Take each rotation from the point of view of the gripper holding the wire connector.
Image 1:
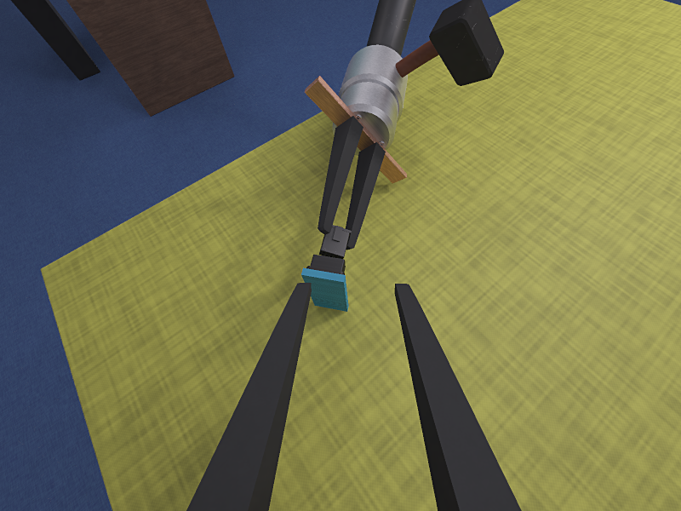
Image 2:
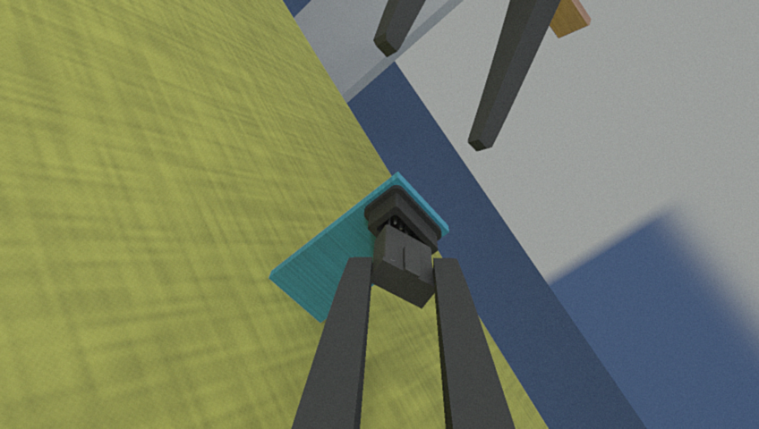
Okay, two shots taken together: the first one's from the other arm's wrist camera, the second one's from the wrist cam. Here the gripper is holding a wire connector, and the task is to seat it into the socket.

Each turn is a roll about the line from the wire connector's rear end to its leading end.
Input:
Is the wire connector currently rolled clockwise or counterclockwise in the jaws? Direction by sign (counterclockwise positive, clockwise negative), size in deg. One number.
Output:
-32
